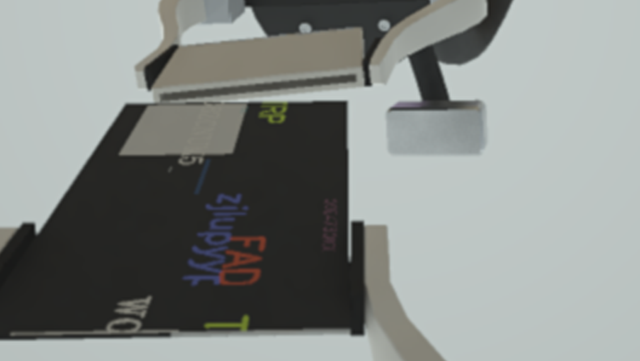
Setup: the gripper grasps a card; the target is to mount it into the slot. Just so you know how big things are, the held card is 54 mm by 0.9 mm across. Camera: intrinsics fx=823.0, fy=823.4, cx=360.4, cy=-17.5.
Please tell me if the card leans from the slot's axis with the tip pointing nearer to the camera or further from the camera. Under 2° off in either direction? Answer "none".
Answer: none
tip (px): (237, 103)
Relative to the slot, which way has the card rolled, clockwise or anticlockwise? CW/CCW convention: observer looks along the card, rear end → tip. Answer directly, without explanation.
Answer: clockwise
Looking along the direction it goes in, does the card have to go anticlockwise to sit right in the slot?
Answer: Yes
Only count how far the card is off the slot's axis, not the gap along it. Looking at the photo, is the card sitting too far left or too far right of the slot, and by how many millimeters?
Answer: Too far left, 4 mm
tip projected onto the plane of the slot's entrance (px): (251, 63)
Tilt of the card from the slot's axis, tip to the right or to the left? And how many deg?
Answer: 1° left
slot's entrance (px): (257, 87)
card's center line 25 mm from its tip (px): (222, 148)
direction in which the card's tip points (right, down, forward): [-0.02, -0.24, 0.97]
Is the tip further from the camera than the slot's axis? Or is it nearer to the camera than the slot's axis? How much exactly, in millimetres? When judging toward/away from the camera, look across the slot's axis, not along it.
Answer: 6 mm nearer
